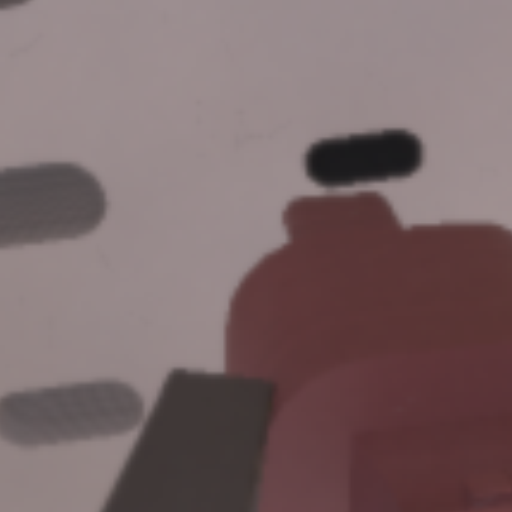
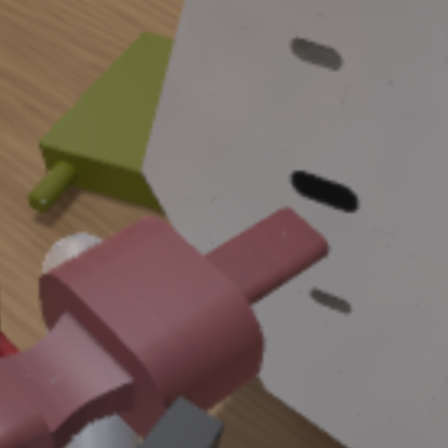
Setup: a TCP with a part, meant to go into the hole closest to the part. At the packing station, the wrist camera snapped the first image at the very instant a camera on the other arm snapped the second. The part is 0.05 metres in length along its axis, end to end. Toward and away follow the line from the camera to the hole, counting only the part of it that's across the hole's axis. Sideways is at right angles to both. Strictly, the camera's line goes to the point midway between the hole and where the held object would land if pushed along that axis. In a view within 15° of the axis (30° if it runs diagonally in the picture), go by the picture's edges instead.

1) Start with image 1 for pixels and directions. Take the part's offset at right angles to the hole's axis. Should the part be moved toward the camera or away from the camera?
toward the camera
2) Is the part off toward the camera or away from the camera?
away from the camera
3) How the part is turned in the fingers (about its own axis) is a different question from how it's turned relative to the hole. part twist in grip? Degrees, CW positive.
-5°
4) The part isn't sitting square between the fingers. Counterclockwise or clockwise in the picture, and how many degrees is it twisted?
Counterclockwise, 5°
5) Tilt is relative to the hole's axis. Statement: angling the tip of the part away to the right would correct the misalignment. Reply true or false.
true
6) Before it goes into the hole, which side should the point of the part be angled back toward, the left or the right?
It should be angled back toward the right.
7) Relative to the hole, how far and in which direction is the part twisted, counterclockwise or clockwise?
It's twisted 12° clockwise.
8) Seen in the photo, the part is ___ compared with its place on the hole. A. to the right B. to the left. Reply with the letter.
B
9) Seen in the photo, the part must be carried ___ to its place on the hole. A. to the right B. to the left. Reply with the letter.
A
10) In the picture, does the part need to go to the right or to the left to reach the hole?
It needs to go to the right.
